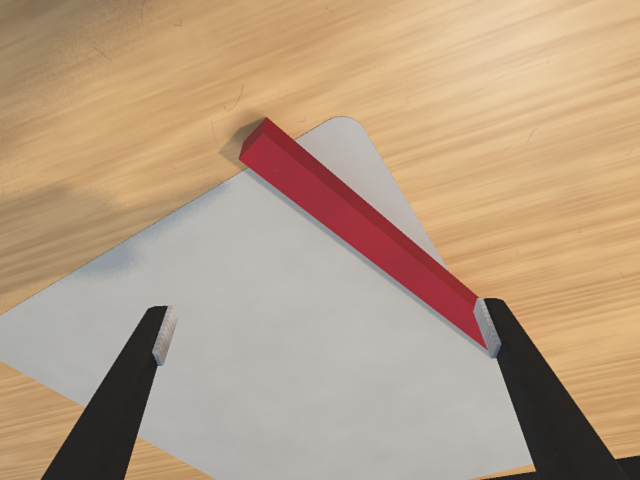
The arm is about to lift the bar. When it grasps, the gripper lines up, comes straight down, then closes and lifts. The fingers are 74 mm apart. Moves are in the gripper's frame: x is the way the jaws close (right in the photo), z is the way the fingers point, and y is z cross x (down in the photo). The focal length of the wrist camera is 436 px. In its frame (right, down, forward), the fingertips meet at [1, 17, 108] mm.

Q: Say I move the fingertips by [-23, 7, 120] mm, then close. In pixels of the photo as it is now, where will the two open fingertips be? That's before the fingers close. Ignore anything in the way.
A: [193, 130] and [349, 126]

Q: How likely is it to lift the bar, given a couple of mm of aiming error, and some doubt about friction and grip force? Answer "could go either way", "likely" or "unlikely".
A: unlikely

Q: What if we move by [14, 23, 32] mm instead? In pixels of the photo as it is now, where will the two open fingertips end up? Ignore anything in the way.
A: [257, 286] and [477, 281]

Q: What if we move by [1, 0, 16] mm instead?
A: [194, 266] and [462, 259]

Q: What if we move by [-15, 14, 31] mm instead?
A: [162, 269] and [391, 264]

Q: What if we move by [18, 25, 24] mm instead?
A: [267, 306] and [493, 301]

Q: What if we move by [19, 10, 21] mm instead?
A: [263, 279] and [511, 273]

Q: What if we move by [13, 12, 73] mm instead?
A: [261, 191] and [449, 186]
